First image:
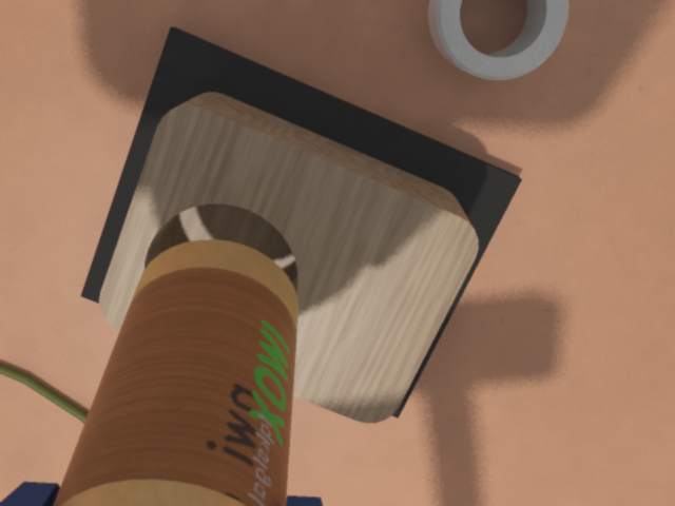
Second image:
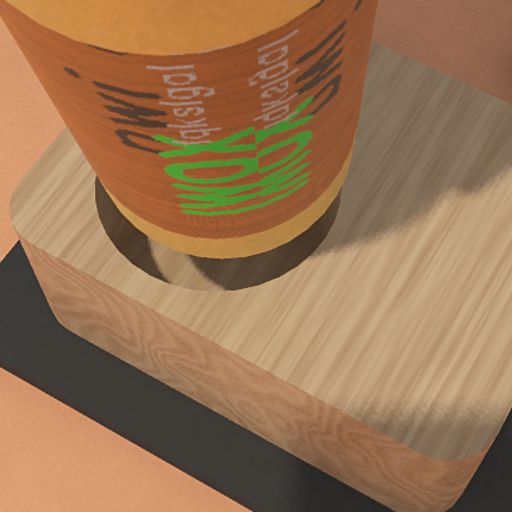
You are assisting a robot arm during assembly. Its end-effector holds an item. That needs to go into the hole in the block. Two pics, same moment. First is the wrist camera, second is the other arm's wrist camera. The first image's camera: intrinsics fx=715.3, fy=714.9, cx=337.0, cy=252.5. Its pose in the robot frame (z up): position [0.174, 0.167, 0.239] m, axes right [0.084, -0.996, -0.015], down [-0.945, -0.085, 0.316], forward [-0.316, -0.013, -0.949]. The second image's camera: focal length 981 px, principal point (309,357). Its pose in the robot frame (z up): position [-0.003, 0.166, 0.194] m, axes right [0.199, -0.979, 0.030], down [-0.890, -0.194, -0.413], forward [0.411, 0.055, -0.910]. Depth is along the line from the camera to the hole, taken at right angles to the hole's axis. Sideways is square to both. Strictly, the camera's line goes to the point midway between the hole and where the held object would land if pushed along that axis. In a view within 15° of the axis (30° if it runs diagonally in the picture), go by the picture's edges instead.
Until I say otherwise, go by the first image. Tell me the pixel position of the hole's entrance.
(221,278)
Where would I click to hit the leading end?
(218,302)
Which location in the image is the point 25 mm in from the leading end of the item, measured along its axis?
(205,365)
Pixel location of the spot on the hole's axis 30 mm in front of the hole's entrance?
(201,319)
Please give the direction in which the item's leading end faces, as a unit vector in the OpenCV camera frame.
[0.00, -0.56, 0.83]
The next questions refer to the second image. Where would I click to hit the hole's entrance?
(218,183)
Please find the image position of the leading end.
(224,135)
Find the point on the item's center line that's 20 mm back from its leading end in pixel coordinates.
(215,86)
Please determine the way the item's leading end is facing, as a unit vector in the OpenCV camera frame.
[-0.01, 0.15, 0.99]
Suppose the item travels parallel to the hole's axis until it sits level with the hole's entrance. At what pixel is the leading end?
(228,188)
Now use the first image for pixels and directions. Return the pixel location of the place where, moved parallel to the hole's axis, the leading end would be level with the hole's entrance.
(228,281)
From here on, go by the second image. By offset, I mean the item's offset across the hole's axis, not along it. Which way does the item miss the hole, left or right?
right
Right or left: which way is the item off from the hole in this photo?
It's off to the right.
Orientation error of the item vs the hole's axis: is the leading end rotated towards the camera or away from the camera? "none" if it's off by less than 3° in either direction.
Away
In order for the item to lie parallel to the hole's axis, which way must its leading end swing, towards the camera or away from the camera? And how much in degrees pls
16° towards
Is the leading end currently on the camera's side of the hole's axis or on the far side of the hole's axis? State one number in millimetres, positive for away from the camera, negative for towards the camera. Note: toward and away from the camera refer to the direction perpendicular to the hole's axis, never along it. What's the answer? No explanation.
-1.4
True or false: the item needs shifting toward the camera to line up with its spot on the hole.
False
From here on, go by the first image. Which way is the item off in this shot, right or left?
It's off to the right.
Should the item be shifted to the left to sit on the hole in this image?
Yes
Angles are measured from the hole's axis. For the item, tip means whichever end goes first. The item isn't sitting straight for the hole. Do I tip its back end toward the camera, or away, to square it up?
Toward
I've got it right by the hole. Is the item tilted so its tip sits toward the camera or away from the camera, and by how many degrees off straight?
Tip toward the camera, 14°
